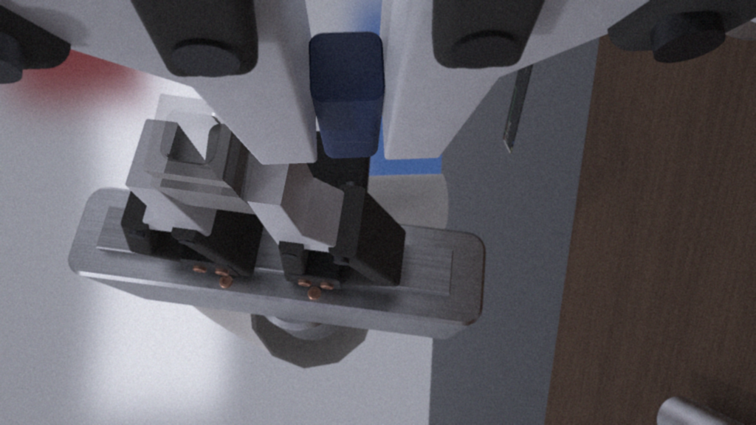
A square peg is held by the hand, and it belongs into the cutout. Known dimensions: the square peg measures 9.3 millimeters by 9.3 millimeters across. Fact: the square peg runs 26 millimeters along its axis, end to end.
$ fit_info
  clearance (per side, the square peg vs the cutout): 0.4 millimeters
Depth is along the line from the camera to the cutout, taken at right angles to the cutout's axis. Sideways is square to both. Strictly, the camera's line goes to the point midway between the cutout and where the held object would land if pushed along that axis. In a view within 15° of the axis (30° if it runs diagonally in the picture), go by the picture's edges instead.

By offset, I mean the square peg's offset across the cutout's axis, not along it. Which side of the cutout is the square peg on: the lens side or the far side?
the lens side

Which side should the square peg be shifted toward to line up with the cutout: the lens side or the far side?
the far side

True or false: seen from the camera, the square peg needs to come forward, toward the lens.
False

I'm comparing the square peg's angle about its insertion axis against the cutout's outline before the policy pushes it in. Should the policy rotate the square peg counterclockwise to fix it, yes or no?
No.

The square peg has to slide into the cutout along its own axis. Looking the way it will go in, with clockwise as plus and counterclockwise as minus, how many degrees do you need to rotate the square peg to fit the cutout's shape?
+11°

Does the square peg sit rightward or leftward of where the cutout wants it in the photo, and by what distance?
Rightward, 25.9 mm
